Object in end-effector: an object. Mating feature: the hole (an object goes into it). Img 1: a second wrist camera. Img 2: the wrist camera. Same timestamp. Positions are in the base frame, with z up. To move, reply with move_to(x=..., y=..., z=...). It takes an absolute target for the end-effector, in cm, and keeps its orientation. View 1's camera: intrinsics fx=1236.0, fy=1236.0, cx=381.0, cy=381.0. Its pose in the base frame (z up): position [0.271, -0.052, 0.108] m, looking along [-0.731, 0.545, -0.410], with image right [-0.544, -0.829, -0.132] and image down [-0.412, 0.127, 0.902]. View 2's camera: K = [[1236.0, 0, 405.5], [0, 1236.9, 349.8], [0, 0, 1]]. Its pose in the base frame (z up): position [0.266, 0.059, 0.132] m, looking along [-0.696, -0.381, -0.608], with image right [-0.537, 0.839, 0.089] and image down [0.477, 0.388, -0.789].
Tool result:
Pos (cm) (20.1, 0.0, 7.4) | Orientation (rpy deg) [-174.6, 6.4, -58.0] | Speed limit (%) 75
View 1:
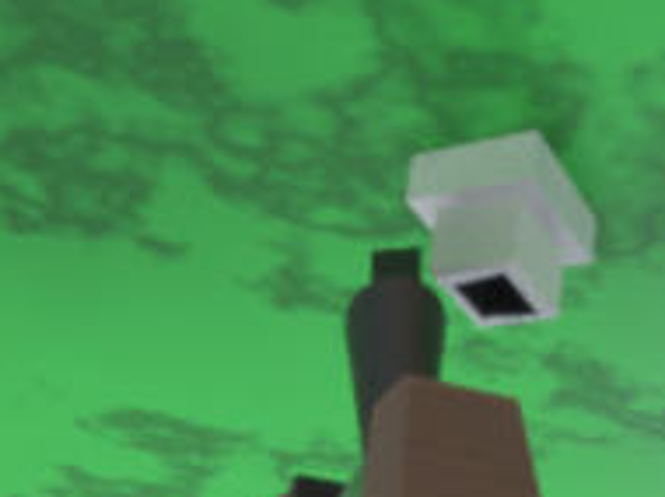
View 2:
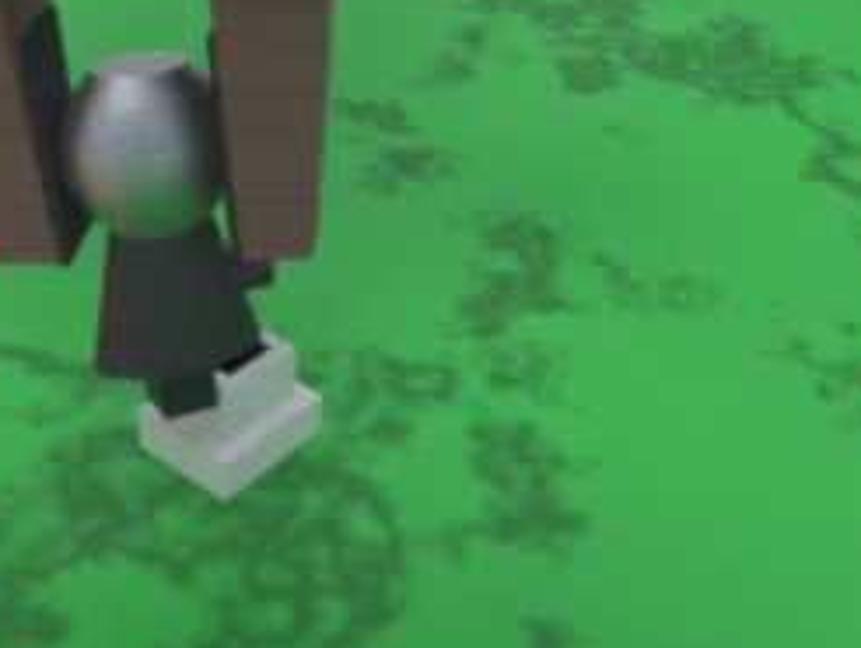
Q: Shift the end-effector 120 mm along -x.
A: move_to(x=8.1, y=0.0, z=7.4)
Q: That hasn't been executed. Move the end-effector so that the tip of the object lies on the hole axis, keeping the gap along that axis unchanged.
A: move_to(x=19.0, y=-0.3, z=7.4)
